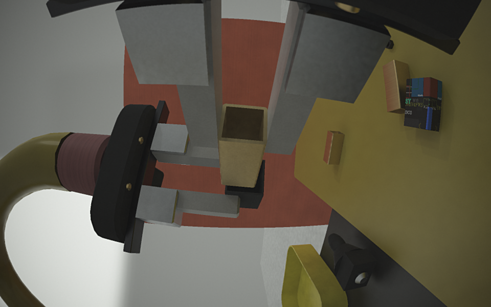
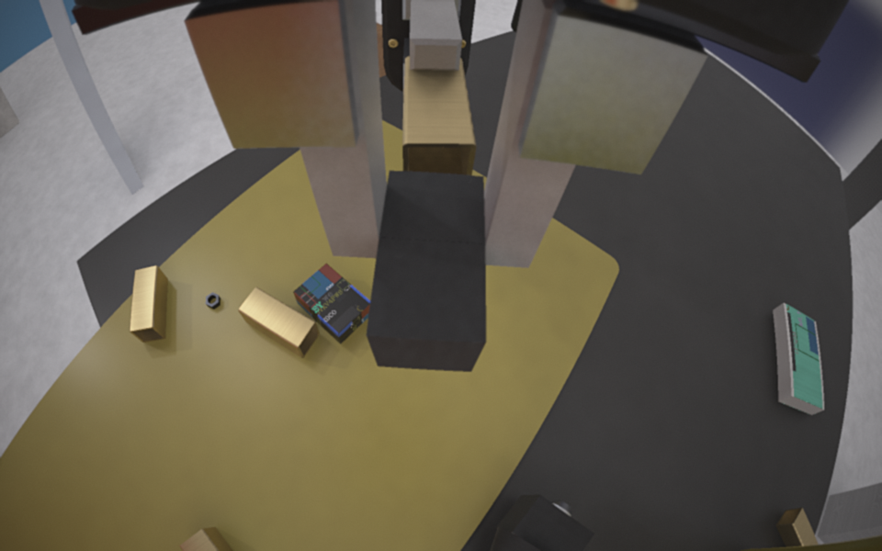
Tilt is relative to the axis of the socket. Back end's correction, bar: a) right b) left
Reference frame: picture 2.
a
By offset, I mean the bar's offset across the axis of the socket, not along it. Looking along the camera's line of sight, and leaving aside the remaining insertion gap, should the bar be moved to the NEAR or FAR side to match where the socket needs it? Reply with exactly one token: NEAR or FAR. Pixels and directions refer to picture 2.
FAR
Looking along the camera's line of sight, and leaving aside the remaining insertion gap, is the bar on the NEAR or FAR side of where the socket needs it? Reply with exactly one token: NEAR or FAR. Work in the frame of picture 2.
NEAR
